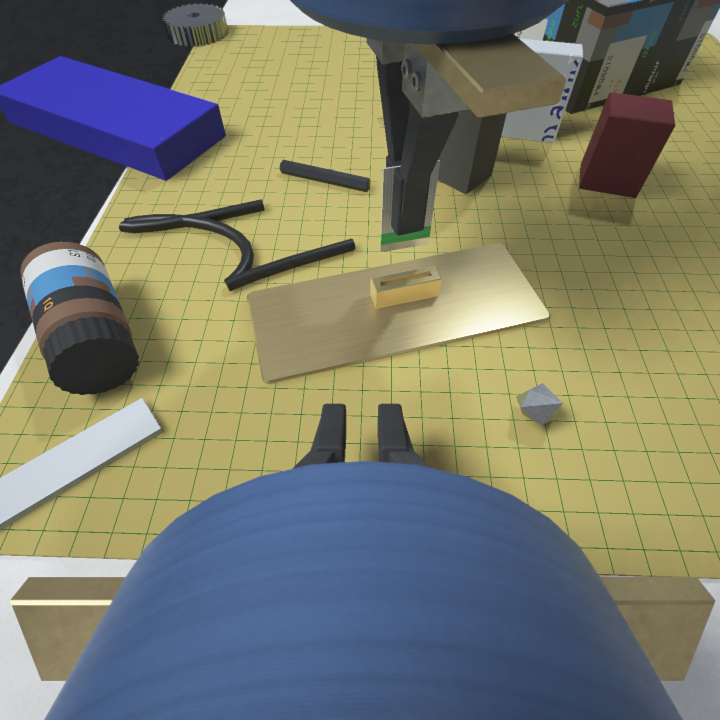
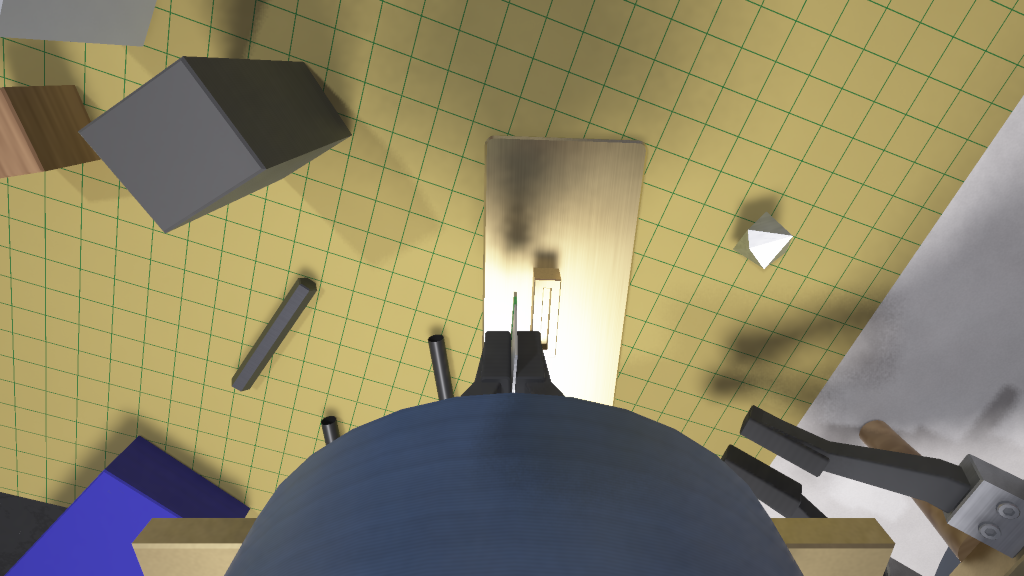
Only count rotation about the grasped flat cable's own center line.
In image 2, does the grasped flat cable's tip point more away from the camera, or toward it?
Away

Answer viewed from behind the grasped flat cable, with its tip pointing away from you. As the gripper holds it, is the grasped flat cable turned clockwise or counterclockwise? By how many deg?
4 degrees clockwise

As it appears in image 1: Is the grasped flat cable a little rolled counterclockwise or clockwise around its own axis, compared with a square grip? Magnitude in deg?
4 degrees clockwise

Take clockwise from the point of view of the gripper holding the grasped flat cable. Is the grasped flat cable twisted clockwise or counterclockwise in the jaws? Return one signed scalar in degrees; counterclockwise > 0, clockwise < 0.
-4
